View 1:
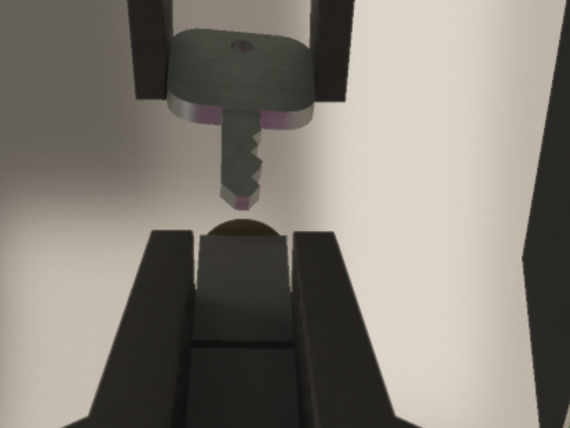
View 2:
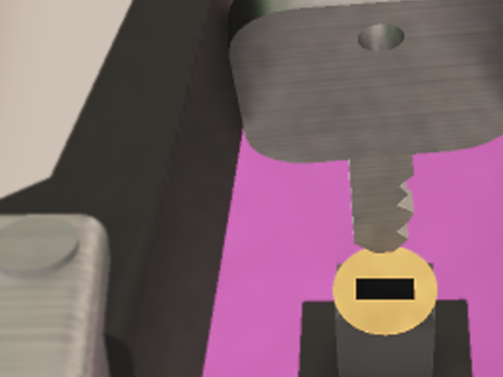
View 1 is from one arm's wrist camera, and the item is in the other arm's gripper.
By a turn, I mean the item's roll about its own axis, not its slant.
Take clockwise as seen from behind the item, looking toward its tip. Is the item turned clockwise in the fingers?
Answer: no
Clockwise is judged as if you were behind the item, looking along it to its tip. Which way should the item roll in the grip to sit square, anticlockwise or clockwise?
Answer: clockwise
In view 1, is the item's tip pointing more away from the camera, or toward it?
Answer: toward
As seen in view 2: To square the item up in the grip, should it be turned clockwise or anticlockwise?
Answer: clockwise
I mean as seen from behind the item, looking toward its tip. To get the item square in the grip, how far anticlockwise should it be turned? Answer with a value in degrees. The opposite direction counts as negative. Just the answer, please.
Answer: -5
